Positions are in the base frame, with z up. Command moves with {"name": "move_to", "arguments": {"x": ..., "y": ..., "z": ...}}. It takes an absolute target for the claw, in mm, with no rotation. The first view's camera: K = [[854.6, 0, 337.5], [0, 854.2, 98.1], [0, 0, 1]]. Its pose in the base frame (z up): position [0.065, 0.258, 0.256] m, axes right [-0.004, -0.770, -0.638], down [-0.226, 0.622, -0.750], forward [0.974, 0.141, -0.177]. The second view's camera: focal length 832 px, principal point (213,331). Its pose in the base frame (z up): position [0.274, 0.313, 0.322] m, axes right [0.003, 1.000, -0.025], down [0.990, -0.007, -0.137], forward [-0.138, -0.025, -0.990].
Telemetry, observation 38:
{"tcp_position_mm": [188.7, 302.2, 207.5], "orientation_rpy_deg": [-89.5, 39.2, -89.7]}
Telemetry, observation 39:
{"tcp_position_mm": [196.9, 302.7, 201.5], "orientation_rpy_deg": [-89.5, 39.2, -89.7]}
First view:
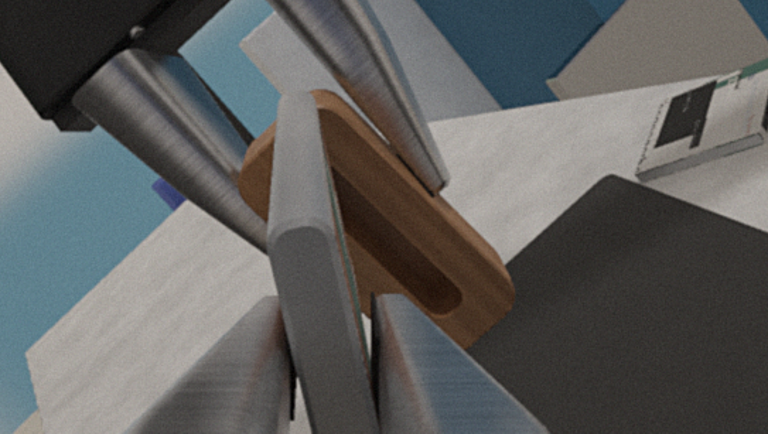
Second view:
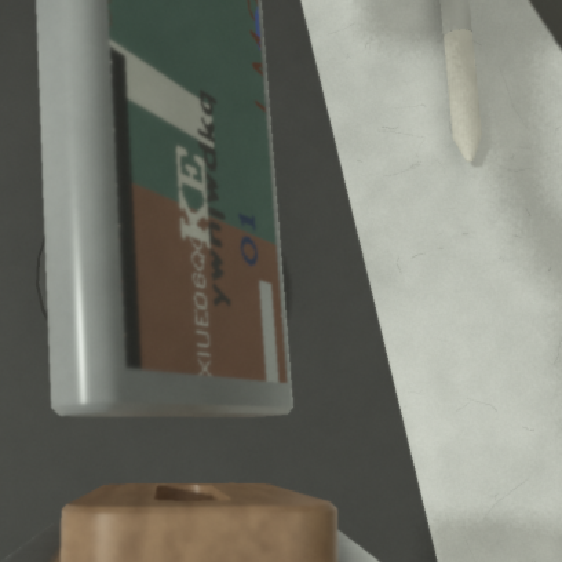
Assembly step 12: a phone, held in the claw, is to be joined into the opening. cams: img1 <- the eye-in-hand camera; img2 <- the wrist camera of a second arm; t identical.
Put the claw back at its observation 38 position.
{"name": "move_to", "arguments": {"x": 188.7, "y": 302.2, "z": 207.5}}
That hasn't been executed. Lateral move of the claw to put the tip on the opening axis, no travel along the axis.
{"name": "move_to", "arguments": {"x": 197.1, "y": 300.5, "z": 176.9}}
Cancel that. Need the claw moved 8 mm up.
{"name": "move_to", "arguments": {"x": 196.9, "y": 302.7, "z": 209.5}}
